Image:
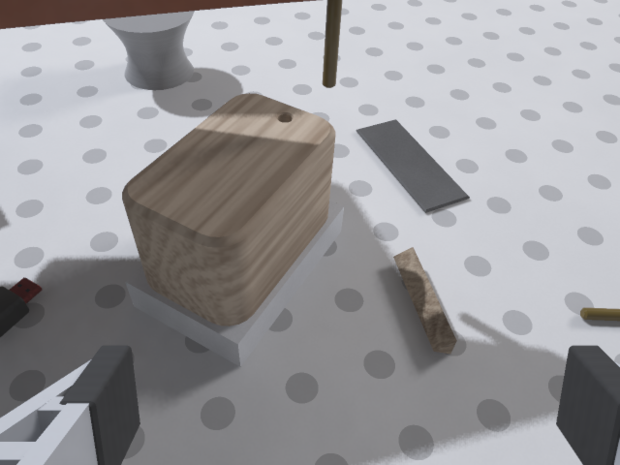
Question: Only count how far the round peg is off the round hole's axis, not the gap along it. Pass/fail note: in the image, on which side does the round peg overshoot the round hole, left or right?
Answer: Right
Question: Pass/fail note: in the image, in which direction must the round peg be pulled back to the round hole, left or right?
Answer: Left
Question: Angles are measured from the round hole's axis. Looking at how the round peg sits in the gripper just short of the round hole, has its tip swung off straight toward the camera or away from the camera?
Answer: Its tip has swung 3° toward the camera.
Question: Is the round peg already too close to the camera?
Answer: No
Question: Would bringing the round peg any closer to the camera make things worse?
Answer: No
